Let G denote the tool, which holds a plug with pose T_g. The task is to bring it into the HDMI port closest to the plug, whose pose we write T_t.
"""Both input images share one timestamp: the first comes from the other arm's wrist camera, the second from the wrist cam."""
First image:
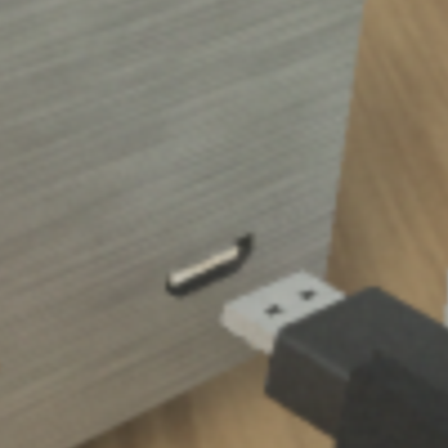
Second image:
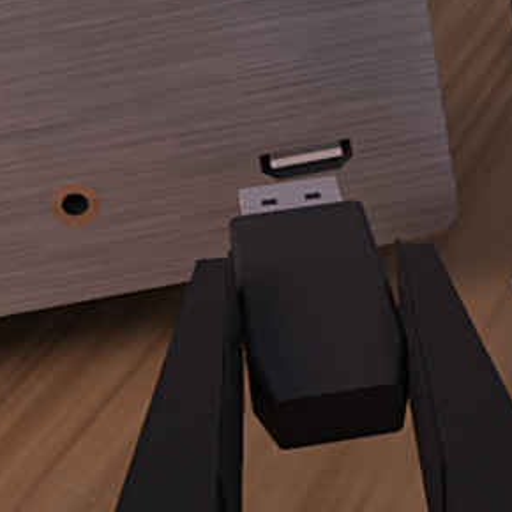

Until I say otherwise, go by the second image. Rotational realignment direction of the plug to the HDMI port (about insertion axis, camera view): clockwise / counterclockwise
counterclockwise
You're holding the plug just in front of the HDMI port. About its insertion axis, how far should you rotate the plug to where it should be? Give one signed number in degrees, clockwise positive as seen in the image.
-6°
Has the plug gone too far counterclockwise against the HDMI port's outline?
No
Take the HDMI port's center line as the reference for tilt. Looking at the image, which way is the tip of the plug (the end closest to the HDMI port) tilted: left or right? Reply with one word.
left
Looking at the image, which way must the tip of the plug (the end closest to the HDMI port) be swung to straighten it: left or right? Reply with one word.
right
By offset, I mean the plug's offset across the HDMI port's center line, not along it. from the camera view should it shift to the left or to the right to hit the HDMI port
to the right
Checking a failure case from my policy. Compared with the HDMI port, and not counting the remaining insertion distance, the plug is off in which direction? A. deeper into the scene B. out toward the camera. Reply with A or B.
B
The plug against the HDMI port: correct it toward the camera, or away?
away
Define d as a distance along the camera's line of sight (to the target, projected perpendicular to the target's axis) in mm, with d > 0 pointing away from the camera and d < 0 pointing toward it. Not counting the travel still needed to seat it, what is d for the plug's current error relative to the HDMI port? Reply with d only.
-2.6
